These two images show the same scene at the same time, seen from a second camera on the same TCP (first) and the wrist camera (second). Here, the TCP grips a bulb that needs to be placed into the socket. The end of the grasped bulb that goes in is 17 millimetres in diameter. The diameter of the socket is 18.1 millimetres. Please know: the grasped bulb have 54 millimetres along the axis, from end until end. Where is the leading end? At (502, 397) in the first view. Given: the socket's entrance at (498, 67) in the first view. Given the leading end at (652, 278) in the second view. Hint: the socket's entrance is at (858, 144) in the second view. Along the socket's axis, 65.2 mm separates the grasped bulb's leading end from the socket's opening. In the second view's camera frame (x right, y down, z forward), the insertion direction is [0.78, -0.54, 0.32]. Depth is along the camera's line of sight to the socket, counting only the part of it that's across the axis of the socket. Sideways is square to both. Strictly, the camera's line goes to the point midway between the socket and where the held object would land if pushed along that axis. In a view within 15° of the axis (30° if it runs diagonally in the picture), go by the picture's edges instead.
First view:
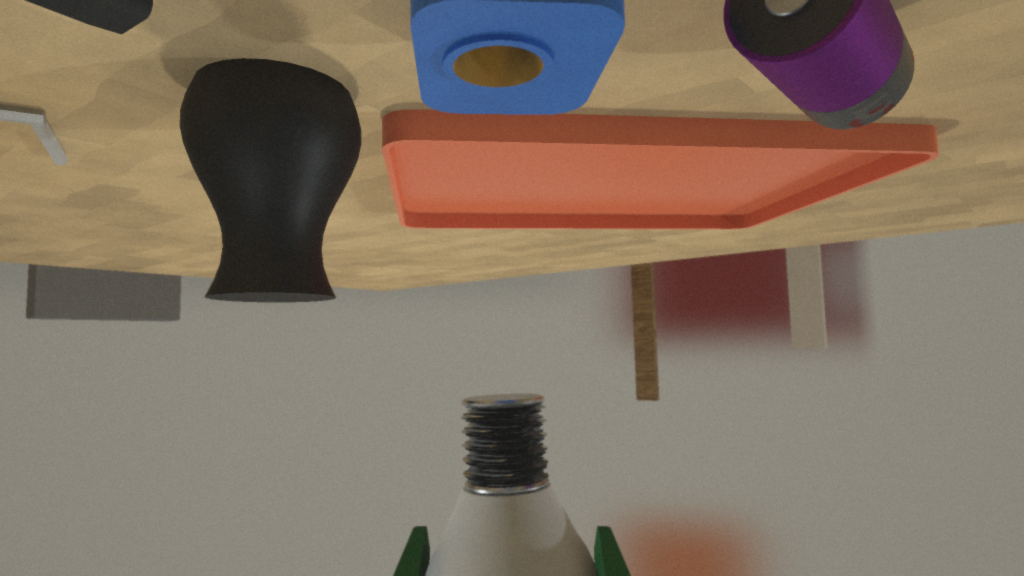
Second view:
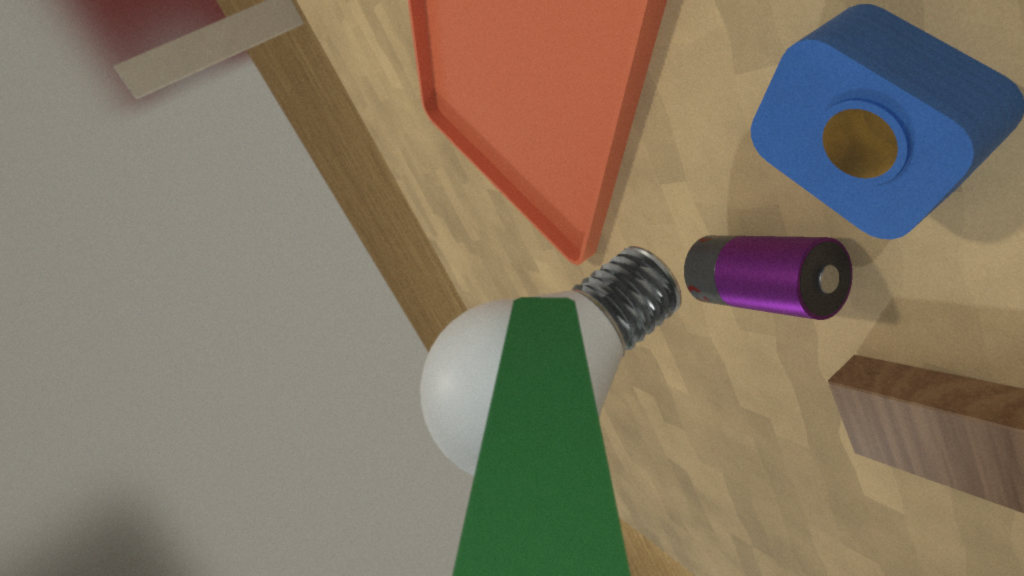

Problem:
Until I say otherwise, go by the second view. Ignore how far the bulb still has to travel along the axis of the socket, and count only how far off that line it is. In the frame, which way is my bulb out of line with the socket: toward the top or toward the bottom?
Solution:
top
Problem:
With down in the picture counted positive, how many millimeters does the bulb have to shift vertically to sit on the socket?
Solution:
4.6 mm
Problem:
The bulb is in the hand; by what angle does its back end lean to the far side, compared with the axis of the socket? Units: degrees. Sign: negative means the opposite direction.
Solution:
1
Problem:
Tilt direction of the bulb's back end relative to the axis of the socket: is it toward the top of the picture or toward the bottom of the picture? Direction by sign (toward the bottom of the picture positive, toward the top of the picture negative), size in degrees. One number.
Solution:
1
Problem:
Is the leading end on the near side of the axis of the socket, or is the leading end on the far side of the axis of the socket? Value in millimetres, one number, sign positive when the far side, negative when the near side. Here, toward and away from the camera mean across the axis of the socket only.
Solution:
1.1
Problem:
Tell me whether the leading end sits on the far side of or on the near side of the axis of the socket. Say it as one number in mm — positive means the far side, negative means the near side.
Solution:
1.1
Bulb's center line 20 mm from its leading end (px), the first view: (507, 501)
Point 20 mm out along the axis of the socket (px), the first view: (500, 165)
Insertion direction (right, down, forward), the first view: [-0.02, -1.00, 0.09]
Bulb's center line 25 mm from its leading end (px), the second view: (561, 350)
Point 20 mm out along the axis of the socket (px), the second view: (806, 185)
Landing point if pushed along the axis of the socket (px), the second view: (841, 132)
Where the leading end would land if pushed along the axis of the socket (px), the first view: (495, 78)
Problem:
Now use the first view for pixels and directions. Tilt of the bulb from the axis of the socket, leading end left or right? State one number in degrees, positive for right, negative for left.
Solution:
-1
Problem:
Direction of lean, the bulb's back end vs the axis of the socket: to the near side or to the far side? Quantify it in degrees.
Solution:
0°
